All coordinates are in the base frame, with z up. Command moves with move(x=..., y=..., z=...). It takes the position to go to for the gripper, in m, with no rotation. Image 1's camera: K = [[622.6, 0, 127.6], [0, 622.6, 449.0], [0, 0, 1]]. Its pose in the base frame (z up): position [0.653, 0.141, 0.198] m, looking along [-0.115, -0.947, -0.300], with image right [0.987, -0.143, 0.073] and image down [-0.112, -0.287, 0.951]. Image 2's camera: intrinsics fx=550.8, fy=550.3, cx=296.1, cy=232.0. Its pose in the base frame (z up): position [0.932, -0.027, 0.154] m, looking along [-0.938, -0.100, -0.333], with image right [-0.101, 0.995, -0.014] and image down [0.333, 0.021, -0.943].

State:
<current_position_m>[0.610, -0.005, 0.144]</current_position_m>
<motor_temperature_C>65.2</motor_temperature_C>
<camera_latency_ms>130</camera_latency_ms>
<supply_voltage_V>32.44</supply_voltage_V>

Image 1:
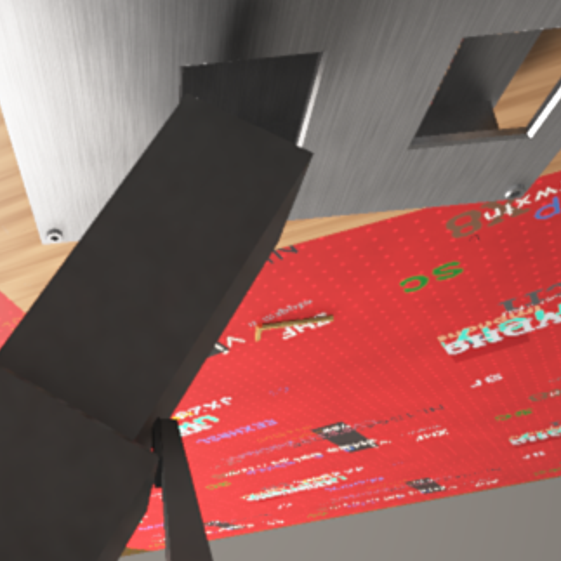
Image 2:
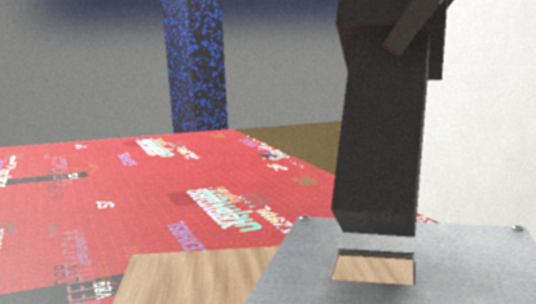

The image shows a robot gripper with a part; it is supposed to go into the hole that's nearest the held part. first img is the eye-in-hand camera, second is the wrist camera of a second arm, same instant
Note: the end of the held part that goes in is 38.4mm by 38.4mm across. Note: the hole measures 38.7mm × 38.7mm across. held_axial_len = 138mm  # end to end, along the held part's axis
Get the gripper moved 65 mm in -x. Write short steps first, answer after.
Now at [0.610, -0.005, 0.144]
Move by [-0.065, 0.000, 0.000]
x: 0.610 - 0.065 = 0.545
y: -0.005 + 0.000 = -0.005
z: 0.144 + 0.000 = 0.144
Final answer: move(x=0.545, y=-0.005, z=0.144)
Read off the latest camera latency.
130 ms
